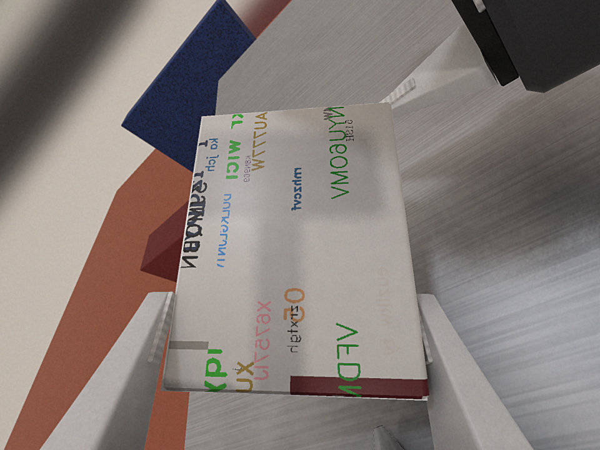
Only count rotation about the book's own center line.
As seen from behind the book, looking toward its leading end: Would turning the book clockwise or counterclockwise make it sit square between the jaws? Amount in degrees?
7.8° clockwise

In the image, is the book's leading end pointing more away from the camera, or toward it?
away

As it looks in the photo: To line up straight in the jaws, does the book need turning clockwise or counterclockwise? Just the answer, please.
clockwise

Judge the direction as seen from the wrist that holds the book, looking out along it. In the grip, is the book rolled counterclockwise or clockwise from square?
counterclockwise
